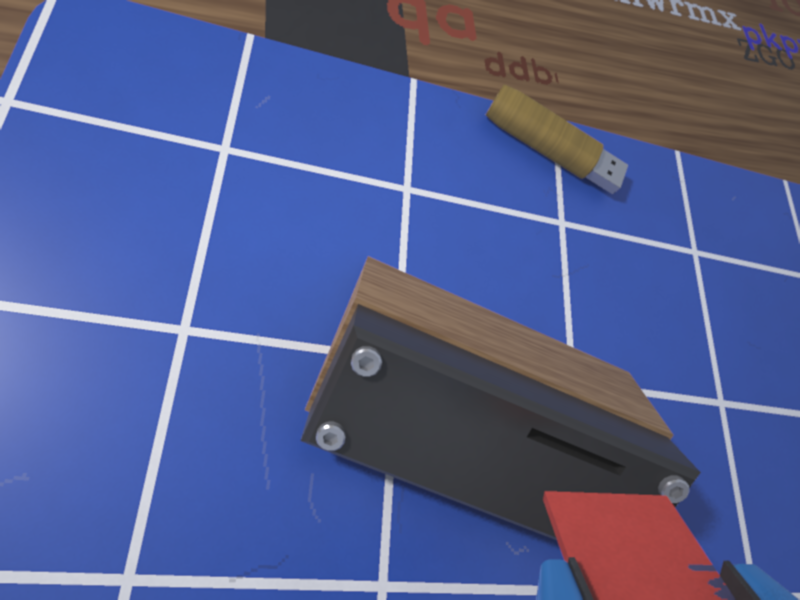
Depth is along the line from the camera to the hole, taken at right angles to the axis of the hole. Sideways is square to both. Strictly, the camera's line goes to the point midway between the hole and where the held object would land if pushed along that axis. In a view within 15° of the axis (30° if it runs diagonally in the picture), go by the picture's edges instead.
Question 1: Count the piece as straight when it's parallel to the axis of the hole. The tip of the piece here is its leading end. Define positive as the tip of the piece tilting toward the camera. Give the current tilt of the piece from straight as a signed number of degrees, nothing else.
3
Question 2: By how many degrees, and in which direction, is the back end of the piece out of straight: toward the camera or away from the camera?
3°, away from the camera
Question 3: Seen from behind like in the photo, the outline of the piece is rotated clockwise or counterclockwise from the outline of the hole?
counterclockwise
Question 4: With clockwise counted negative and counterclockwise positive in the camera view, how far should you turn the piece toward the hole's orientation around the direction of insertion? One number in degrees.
-22°
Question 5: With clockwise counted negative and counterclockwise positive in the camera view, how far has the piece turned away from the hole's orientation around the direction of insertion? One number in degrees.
+22°
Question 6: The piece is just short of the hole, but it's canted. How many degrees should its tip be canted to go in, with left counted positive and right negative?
+3°
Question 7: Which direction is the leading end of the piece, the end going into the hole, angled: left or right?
right
